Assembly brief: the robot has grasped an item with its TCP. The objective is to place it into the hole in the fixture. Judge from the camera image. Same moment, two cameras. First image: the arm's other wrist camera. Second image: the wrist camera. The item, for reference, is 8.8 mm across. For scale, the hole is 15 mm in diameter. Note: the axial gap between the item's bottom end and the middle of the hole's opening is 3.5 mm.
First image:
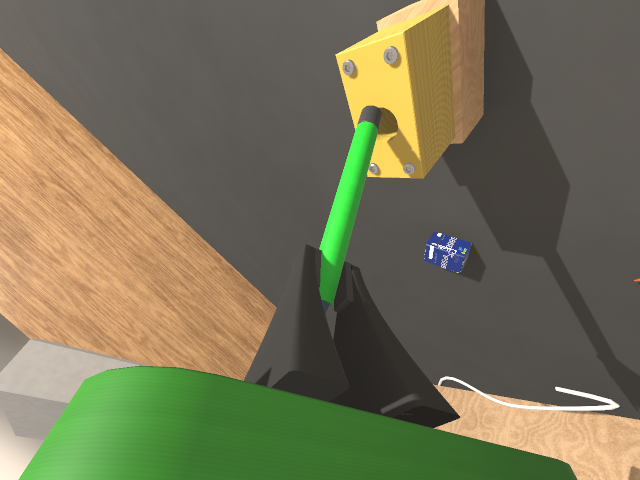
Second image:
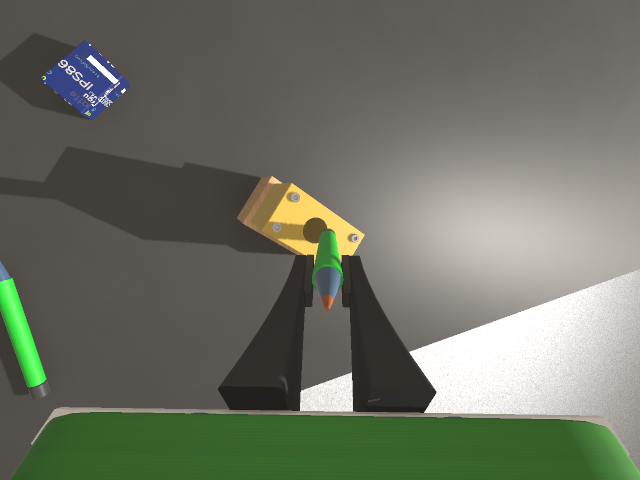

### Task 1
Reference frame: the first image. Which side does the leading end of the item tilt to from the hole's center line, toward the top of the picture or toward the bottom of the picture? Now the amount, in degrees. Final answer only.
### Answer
up, 24°
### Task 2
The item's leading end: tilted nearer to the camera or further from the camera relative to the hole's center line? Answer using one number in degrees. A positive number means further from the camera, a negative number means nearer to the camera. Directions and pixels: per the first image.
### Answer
1
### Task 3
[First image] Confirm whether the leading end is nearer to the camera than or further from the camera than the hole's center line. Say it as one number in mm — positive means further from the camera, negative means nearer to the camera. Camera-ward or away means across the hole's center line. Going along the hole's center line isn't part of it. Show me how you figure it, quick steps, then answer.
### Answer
The first image: leading end at [372, 112], hole at [381, 125]
The second image: leading end at [327, 235], hole at [315, 230]
Let g be the gap along the axis, d the offset away from the first image's camera, and s the offset downward in the first image
s ≈ -6.5 mm
In the first image it looks 0.1 mm out along the axis: 0.59 g + 0.81 d + 0.03 s = 0.1
In the second image it looks 0.1 mm across the axis (down is positive): -0.95 d + 0.3 s = 0.1
Solving: g = 3.5 mm, d = -2.2 mm
Answer: -2.2
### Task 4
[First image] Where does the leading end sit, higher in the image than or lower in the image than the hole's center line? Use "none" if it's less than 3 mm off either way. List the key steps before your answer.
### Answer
Leading end at [372, 112], hole at [381, 125]
Gap along the axis ≈ 3.5 mm
Pushed straight in, it lands at [376, 109]
Its miss has a component of 15.7 px toward the top of the picture
Scale that way ≈ 2.41 px/mm
Offset = 15.7 / 2.41 = 6.5 mm
Answer: higher
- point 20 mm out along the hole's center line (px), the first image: [357, 147]
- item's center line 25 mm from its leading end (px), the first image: [358, 159]
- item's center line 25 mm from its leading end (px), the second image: [327, 243]
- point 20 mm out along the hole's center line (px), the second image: [329, 236]
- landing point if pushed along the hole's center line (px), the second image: [325, 234]
